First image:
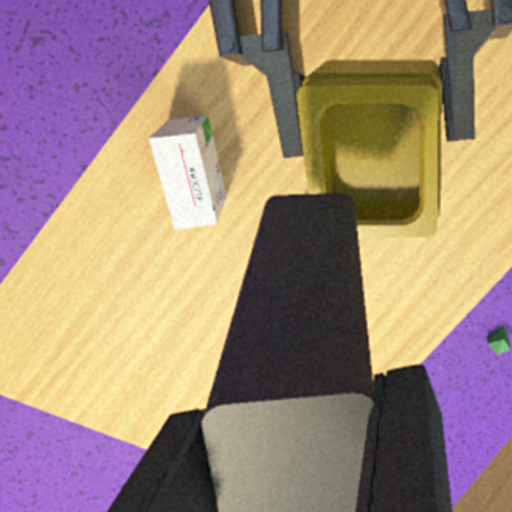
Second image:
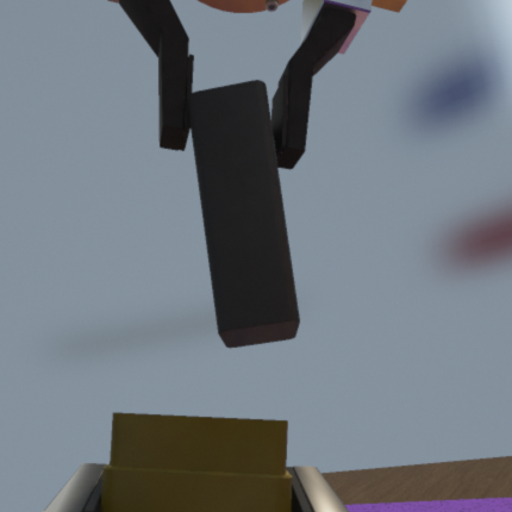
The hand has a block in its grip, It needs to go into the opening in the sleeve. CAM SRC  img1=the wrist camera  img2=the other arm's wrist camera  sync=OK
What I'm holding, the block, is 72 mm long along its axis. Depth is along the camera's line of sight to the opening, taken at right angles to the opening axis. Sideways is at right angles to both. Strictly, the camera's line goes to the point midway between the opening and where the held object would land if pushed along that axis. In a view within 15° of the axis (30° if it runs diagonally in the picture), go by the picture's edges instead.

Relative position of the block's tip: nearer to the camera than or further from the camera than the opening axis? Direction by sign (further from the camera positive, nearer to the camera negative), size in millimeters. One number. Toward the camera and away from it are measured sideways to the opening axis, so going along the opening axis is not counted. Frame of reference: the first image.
+18.7

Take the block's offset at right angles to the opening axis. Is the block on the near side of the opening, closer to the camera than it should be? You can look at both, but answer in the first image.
No

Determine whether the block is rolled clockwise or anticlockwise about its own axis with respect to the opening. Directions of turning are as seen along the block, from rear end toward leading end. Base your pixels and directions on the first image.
Clockwise

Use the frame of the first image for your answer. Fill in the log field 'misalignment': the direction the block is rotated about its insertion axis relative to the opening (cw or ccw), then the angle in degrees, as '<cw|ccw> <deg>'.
cw 3

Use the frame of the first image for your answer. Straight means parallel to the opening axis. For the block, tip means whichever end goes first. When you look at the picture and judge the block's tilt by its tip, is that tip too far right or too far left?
The tip is too far left.

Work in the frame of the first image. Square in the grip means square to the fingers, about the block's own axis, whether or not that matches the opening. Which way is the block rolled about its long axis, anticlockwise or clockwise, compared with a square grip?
Clockwise
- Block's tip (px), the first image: (312, 246)
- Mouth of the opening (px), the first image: (370, 166)
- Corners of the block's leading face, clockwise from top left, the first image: (263, 194), (355, 192), (356, 293), (273, 297)
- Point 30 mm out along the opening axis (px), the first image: (358, 205)
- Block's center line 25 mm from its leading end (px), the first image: (309, 298)
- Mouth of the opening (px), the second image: (207, 417)
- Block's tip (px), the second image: (259, 335)
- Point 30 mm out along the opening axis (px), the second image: (212, 315)
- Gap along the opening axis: 27.1 mm
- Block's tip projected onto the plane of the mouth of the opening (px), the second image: (256, 420)
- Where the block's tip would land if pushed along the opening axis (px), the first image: (330, 206)

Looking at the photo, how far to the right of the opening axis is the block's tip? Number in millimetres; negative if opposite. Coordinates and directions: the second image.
+14.8
